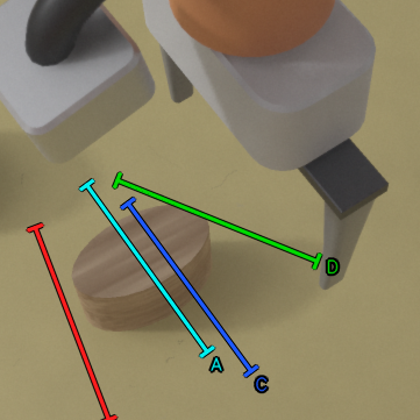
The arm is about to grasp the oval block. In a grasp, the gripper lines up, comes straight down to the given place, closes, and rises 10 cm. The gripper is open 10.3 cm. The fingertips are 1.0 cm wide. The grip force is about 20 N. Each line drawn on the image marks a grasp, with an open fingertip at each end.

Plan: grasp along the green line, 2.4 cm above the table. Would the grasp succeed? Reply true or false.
false
